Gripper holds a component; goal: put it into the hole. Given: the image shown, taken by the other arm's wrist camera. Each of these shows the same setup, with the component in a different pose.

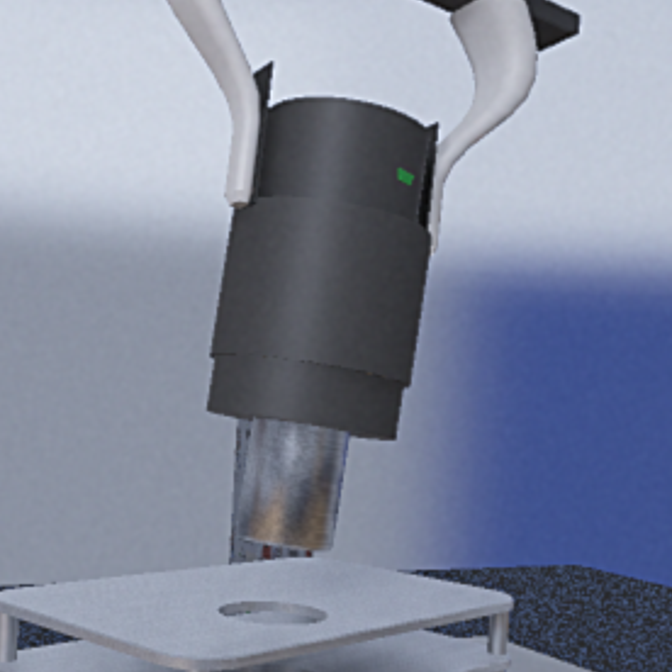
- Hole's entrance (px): (273, 612)
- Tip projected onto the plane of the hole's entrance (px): (279, 609)

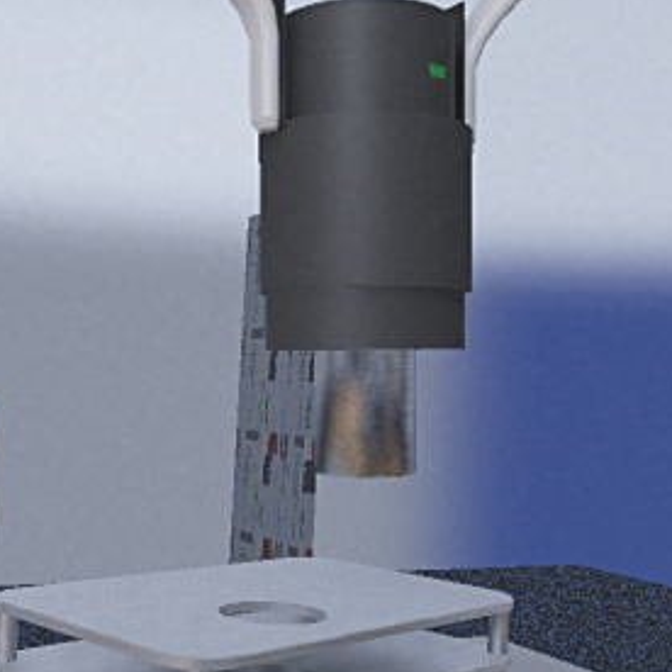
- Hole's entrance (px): (273, 612)
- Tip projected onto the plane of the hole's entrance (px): (357, 619)

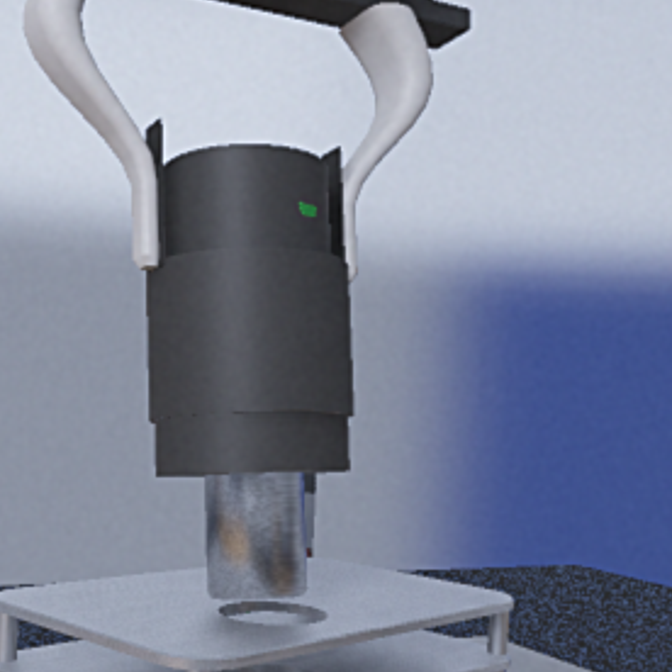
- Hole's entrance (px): (273, 612)
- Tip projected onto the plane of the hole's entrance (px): (256, 611)

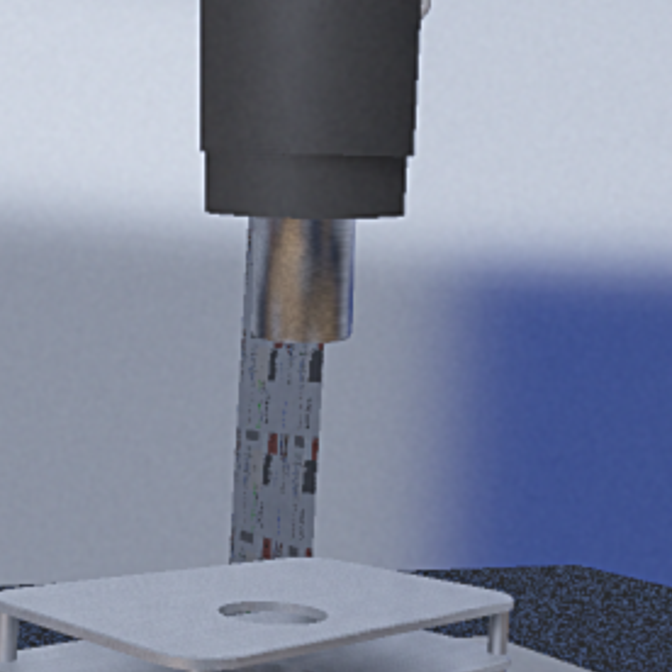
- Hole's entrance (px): (273, 612)
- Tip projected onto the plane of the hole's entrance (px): (286, 611)

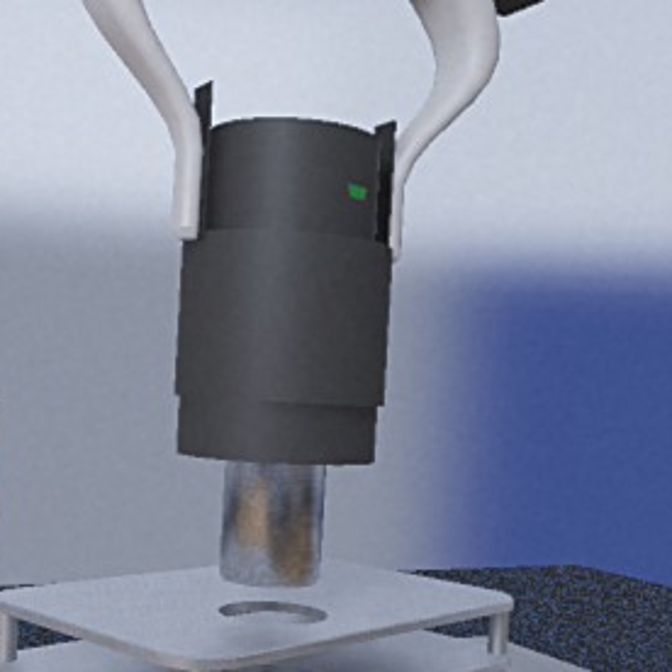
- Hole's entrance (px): (273, 612)
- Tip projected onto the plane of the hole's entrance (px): (267, 614)
